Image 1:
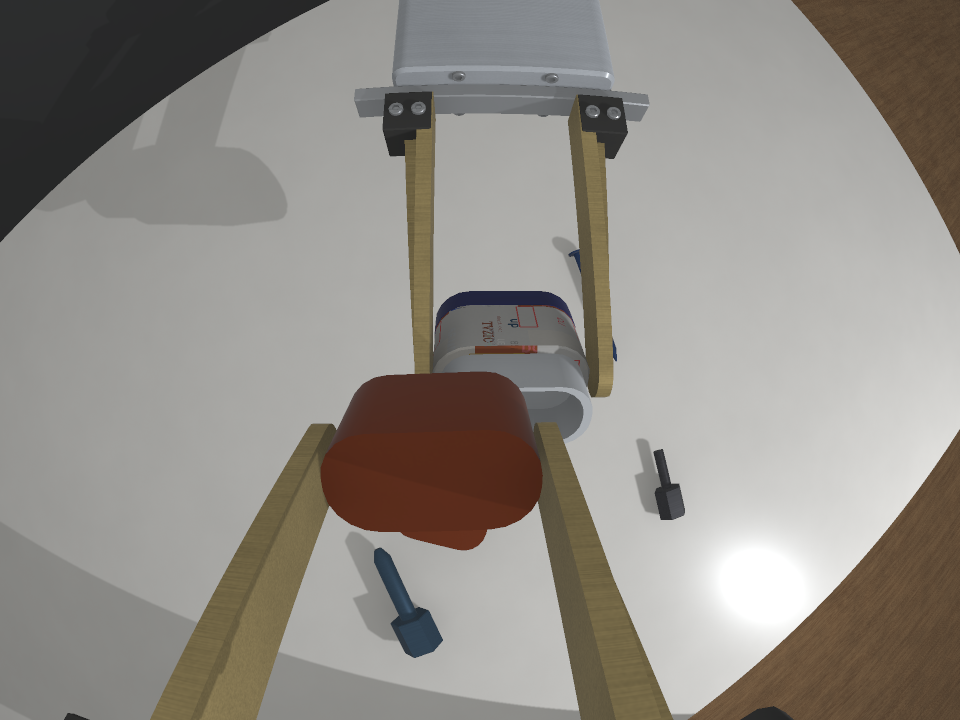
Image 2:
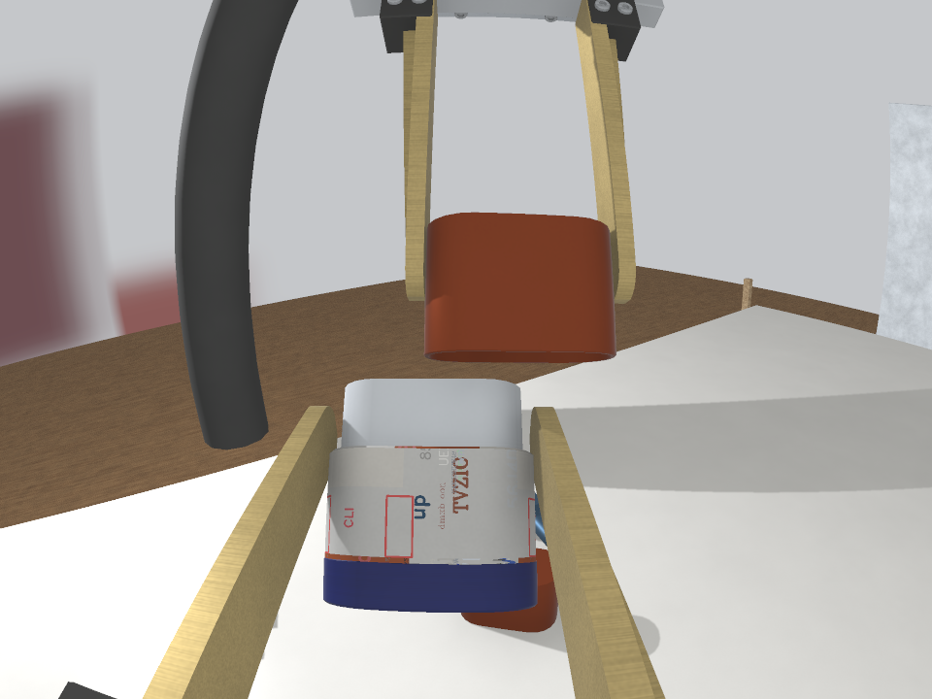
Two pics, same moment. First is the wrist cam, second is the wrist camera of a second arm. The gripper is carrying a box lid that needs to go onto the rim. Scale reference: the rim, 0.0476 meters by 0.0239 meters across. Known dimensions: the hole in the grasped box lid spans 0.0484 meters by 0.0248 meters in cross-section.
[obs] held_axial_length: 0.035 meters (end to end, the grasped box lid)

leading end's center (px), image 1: [437, 416]
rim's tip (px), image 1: [516, 418]
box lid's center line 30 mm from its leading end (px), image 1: [431, 473]
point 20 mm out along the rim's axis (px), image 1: [522, 466]
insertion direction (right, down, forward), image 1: [-0.03, -0.59, 0.81]
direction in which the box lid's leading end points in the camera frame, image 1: [-0.02, -0.36, 0.93]
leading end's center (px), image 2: [520, 357]
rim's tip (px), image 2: [432, 393]
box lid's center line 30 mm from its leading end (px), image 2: [519, 248]
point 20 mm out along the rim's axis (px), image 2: [434, 326]
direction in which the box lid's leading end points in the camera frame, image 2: [-0.01, 0.99, -0.11]
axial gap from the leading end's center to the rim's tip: 7.3 mm
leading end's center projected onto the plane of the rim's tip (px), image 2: [521, 384]
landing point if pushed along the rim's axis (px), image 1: [438, 400]

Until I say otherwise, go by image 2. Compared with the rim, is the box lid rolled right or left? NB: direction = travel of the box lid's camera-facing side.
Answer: right

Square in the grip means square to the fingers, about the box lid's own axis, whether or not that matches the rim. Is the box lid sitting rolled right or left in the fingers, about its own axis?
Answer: right

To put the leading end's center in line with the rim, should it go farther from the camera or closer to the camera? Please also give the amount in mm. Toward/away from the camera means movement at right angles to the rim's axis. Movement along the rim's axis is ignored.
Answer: farther, 7.0 mm

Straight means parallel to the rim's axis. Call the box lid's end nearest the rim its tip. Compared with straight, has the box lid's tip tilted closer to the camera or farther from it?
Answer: Farther from the camera.

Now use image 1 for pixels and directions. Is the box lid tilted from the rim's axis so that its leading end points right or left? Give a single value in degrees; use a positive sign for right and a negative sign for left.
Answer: 0
